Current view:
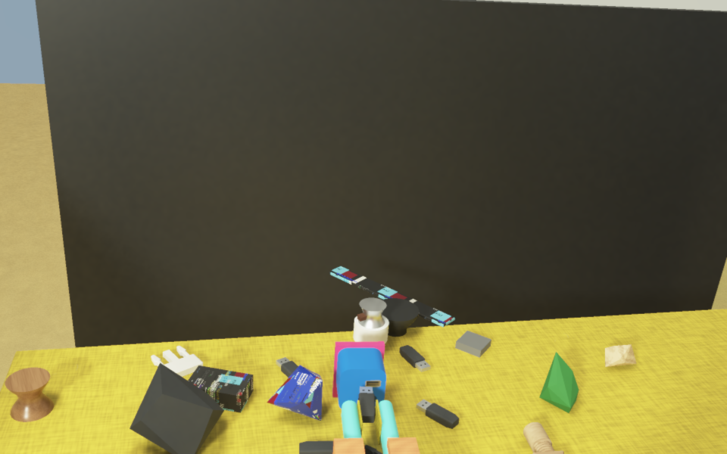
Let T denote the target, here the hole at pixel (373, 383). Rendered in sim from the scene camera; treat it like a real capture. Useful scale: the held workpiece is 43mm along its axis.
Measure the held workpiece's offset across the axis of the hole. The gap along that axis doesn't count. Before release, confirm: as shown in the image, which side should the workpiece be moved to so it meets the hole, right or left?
Right
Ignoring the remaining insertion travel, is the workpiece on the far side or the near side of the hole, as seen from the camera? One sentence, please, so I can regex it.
It is on the near side.
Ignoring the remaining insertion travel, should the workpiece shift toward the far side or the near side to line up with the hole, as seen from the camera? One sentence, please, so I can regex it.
It should shift toward the far side.
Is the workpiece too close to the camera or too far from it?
Too close
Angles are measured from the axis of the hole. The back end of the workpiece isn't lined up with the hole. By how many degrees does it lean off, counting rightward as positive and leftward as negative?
-4°
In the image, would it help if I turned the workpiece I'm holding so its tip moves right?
No
